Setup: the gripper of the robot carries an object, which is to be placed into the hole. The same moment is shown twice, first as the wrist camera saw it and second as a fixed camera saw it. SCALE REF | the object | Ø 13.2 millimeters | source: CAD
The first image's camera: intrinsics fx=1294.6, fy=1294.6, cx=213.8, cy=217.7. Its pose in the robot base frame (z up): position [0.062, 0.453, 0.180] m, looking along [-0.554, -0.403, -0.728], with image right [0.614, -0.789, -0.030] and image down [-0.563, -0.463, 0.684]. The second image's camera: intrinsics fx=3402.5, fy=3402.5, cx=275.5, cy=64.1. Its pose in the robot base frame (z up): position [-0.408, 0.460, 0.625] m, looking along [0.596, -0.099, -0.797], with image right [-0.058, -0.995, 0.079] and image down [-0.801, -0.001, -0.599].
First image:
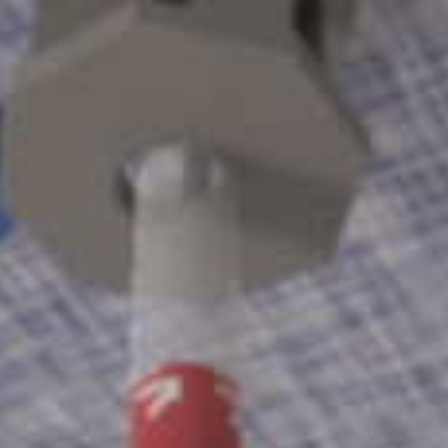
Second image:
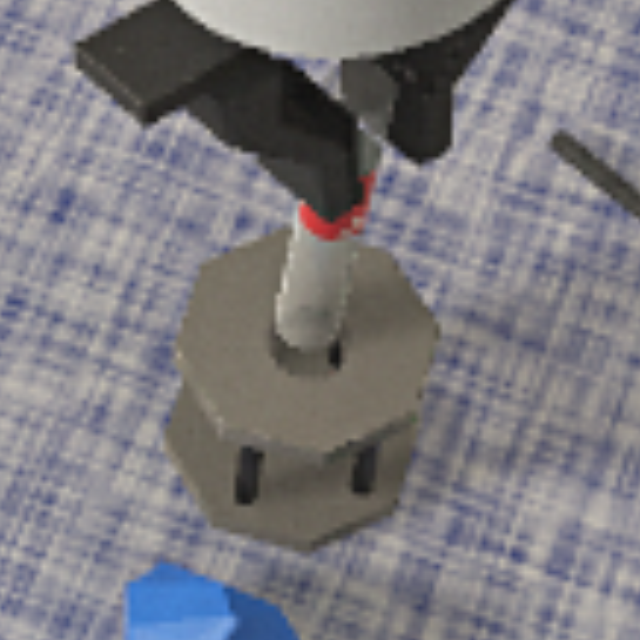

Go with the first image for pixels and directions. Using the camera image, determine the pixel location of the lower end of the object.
(186, 174)
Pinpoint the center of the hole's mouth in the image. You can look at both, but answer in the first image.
(172, 189)
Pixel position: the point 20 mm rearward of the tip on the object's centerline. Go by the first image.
(185, 276)
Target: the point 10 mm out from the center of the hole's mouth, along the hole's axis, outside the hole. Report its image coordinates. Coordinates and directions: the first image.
(168, 237)
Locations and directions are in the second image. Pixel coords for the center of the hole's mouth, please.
(309, 343)
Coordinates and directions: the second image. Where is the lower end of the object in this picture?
(306, 325)
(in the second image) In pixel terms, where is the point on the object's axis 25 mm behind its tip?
(322, 255)
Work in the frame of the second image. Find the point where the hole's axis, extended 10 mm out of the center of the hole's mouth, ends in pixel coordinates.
(314, 316)
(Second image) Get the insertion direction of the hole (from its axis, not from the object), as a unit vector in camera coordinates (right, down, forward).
[-0.08, 0.60, 0.80]
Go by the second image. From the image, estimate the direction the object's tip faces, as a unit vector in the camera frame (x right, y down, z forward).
[-0.12, 0.61, 0.78]
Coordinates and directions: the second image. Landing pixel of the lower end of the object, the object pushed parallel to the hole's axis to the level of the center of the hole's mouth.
(306, 327)
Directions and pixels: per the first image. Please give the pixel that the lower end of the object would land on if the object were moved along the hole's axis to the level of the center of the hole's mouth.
(186, 172)
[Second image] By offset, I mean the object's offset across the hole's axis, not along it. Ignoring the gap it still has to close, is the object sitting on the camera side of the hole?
No
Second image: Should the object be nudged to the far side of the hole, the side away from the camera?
No
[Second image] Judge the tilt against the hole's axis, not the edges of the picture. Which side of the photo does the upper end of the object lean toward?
The right.
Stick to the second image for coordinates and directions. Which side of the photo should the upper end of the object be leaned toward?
The left.
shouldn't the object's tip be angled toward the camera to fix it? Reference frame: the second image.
no
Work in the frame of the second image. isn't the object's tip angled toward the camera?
yes
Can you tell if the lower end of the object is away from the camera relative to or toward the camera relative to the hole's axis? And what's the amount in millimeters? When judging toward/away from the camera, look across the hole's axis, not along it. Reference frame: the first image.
3.4 mm toward
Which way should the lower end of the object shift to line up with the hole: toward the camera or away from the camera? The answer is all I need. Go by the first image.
Away
